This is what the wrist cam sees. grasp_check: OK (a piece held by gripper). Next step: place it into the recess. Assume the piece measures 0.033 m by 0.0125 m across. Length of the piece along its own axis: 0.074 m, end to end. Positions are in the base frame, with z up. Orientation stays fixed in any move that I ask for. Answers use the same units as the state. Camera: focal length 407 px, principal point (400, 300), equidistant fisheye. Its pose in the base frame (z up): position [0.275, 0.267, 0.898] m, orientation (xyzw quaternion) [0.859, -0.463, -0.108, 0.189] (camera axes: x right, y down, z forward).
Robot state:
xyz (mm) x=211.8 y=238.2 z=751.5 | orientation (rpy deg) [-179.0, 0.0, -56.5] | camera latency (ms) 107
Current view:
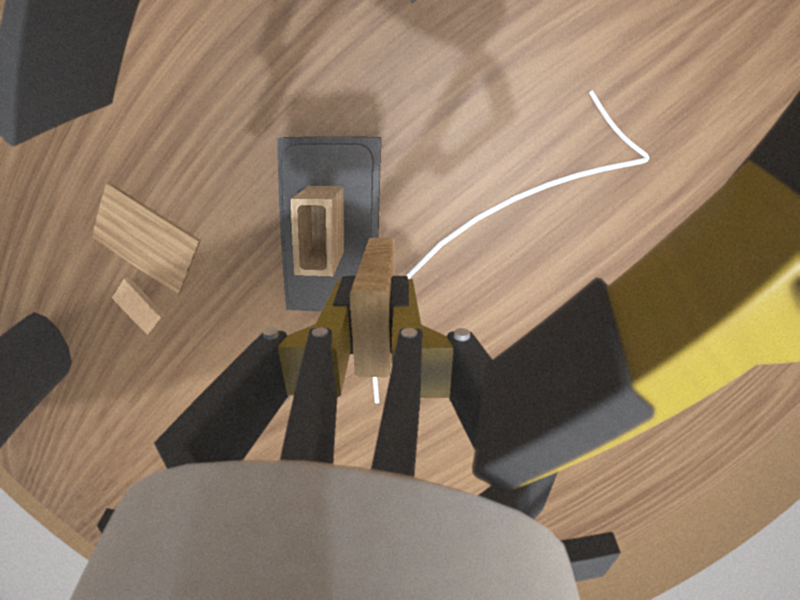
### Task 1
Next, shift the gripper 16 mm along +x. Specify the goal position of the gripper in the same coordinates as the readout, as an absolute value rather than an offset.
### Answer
x=227.8 y=238.2 z=751.5

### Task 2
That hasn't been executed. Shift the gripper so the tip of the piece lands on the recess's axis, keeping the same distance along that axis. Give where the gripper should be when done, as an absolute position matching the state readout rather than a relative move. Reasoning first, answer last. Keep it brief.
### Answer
Now at x=211.8 y=238.2 z=751.5
Move by x=-8.5 y=38.5 z=0.0
x: 211.8 - 8.5 = 203.3
y: 238.2 + 38.5 = 276.7
z: 751.5 + 0.0 = 751.5
=> x=203.3 y=276.7 z=751.5
